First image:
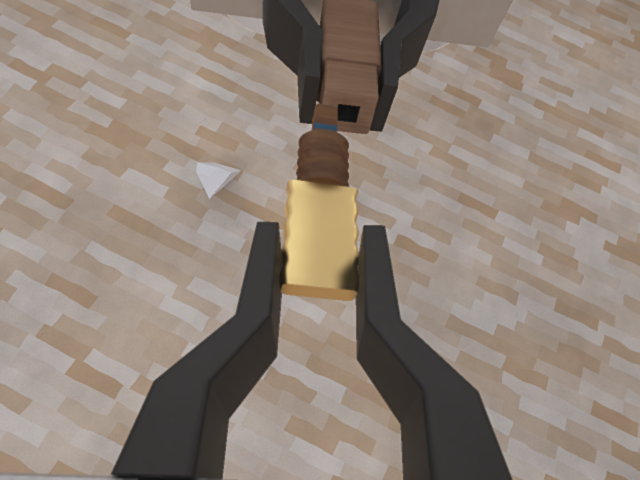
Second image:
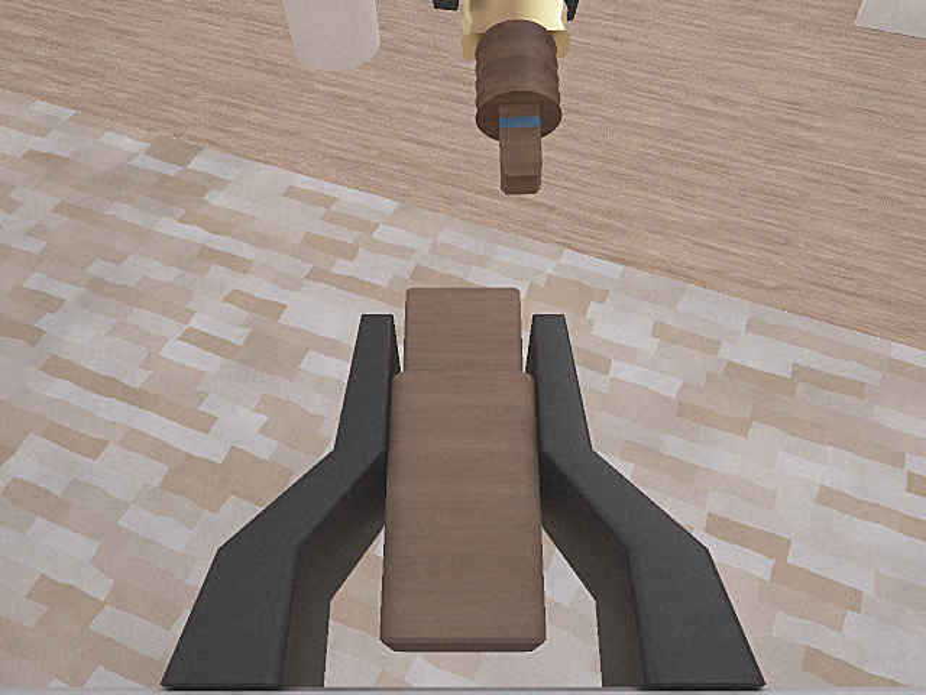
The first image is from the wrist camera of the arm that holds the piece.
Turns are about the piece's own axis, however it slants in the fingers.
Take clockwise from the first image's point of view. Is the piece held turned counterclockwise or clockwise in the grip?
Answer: Clockwise
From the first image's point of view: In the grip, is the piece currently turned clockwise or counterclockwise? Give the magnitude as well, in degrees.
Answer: 9 degrees clockwise
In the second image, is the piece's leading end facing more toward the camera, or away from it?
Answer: Toward
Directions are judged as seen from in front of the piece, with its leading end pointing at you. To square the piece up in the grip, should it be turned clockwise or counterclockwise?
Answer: Clockwise
